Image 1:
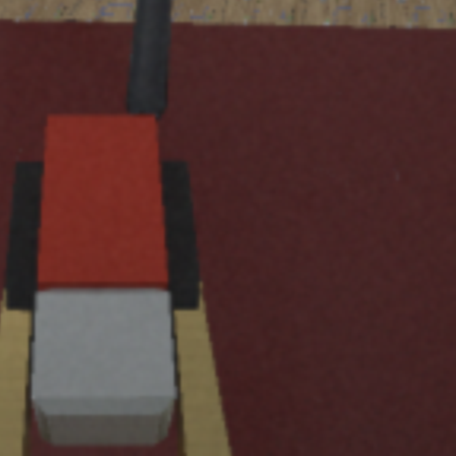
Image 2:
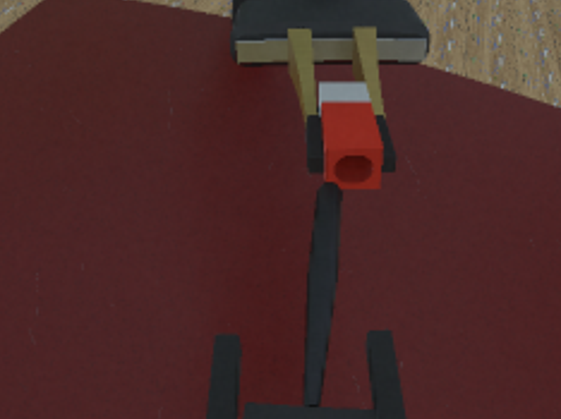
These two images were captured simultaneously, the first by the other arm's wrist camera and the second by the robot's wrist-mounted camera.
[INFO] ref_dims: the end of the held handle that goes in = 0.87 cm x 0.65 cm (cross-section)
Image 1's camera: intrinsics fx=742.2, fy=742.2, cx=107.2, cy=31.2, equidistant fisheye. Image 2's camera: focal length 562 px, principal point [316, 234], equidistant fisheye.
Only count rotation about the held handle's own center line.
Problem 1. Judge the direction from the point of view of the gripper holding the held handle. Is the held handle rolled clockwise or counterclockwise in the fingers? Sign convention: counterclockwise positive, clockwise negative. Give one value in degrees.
0

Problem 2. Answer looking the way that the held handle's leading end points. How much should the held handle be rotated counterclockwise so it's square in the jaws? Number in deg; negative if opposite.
0

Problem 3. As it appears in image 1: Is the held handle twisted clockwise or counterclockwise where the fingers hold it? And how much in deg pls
0°

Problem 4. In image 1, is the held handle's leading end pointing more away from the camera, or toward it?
Toward
